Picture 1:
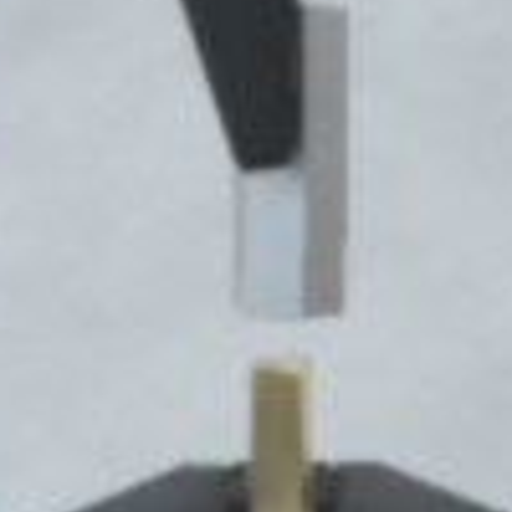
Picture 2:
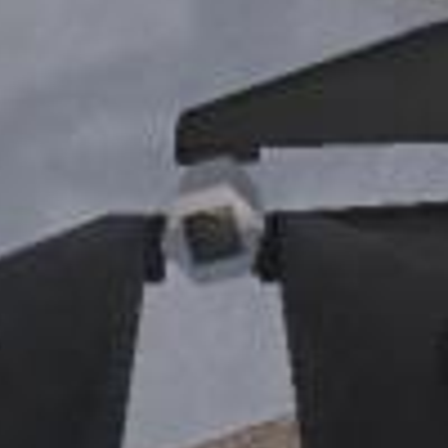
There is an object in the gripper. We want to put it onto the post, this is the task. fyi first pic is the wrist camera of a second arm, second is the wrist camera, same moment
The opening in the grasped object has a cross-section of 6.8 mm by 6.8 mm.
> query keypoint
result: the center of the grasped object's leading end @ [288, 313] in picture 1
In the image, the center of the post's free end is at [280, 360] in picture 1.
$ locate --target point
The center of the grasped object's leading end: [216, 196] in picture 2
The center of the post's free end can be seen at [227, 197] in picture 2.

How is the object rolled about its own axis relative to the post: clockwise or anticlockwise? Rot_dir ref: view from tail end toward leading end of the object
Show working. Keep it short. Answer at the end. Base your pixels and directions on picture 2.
Across its leading end, its midline runs from [177, 206] to [255, 186]
Matched to the post, that would run from [176, 189] to [255, 203]
So it's rolled about 24° anticlockwise
Answer: Anticlockwise

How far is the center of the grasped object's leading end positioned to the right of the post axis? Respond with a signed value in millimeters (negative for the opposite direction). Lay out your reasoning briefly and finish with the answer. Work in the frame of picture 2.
Leading end at [216, 196], post at [227, 197]
Gap along the axis ≈ 5.1 mm
Pushed straight on, it lands at [215, 191]
Its miss has a component of 12.3 px to the left
Scale that way ≈ 6.16 px/mm
Offset = 12.3 / 6.16 = 2.0 mm
Answer: -2.0
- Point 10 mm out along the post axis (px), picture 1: [279, 273]
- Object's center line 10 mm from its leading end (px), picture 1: [289, 226]
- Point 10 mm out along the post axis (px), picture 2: [230, 207]
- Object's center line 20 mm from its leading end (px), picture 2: [214, 217]
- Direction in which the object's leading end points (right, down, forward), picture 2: [0.05, -0.08, 1.00]
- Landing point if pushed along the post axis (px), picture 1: [289, 357]
